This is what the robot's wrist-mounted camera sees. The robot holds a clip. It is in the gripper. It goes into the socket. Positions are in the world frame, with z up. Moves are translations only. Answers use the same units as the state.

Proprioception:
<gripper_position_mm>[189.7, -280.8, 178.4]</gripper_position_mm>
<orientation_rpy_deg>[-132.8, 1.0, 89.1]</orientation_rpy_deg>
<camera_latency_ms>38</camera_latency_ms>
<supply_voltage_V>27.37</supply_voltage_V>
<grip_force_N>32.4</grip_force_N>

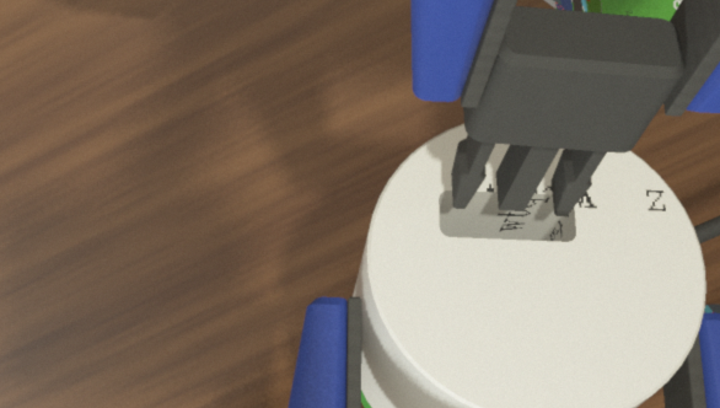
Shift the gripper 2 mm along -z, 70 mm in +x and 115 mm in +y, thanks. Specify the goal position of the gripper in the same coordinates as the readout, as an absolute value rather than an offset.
[259.7, -165.8, 176.4]
